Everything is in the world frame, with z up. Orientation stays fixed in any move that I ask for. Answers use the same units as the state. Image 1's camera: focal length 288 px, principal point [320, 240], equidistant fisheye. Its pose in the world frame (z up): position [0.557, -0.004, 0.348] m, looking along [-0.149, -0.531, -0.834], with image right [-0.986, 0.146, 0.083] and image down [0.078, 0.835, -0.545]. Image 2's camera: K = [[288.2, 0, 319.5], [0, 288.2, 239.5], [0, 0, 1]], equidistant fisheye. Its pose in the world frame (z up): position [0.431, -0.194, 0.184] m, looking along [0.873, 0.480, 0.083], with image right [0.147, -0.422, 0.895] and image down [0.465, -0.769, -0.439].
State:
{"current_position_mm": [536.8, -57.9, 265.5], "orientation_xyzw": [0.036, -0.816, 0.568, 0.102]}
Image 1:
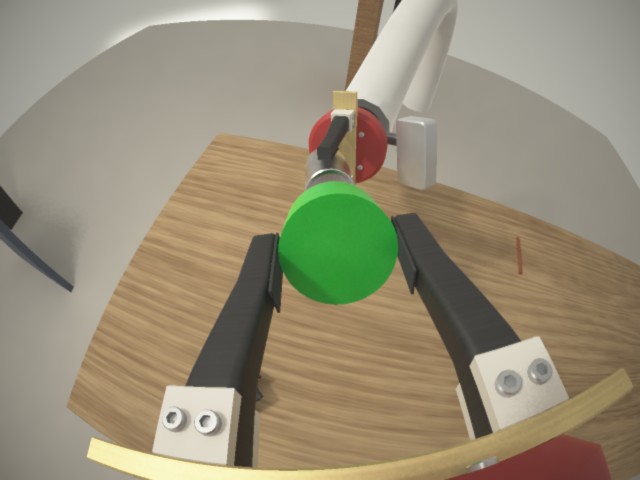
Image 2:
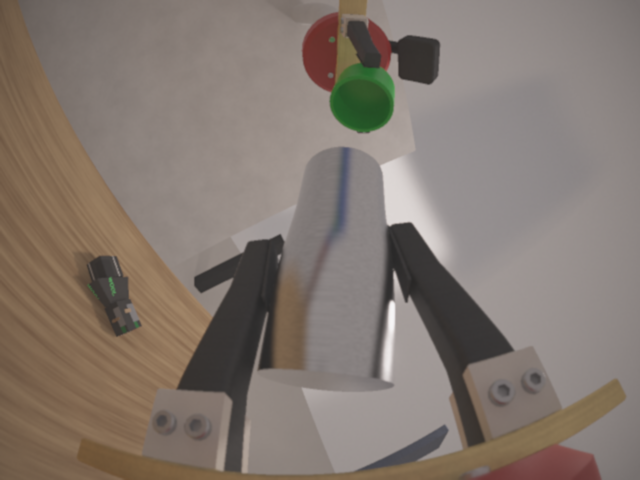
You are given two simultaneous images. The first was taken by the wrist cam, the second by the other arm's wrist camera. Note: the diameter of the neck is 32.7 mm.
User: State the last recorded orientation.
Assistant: [0.036, -0.816, 0.568, 0.102]

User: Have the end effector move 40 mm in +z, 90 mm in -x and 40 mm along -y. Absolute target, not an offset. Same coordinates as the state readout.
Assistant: [446.8, -97.9, 305.5]

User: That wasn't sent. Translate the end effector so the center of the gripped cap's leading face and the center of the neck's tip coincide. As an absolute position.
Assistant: [524.4, -112.8, 225.1]
